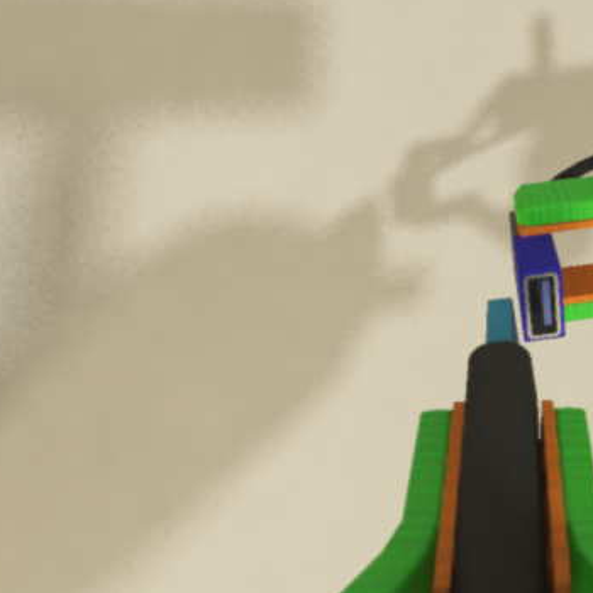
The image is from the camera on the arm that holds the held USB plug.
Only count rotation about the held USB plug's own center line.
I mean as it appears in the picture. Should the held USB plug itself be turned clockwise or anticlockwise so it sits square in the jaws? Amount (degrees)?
8° clockwise
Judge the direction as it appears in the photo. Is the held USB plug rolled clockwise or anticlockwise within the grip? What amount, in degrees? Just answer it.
8° anticlockwise
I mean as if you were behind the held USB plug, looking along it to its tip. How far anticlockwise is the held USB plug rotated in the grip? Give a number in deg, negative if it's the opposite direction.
+8
